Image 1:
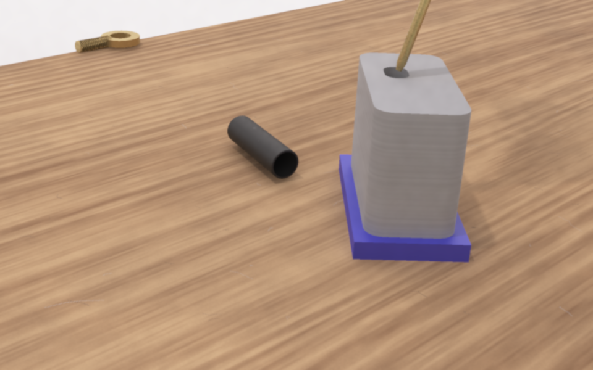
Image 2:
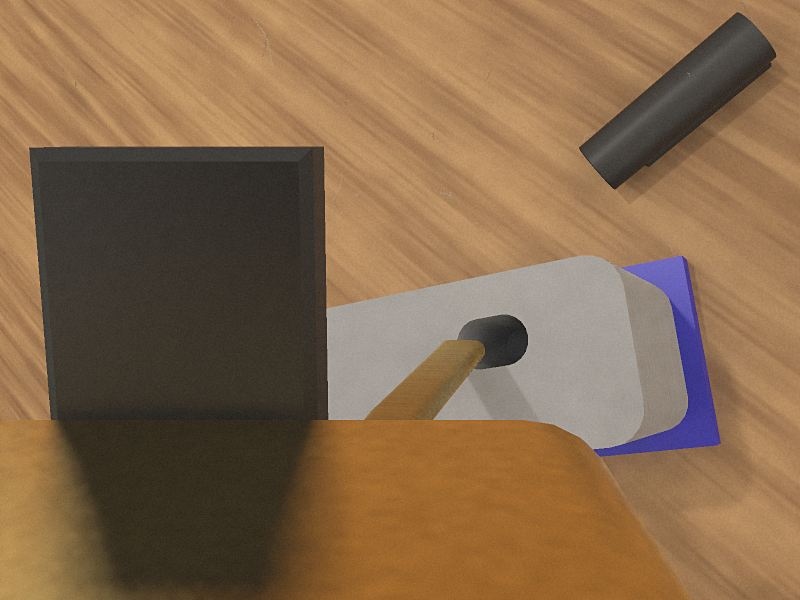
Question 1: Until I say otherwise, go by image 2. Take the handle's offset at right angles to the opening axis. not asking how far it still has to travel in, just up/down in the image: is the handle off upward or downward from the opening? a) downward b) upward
a

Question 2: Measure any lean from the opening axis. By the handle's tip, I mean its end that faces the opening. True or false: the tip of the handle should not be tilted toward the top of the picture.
True

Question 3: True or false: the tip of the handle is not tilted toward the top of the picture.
False

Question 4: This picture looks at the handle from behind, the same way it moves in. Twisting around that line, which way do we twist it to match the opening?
Counterclockwise.

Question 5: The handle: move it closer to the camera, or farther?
Closer

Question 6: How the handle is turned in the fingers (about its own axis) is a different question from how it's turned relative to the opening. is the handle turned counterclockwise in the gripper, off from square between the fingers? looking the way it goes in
yes

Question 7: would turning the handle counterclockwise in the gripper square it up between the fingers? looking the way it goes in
no

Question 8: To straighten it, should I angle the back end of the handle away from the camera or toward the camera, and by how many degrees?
Away from the camera, 11 degrees
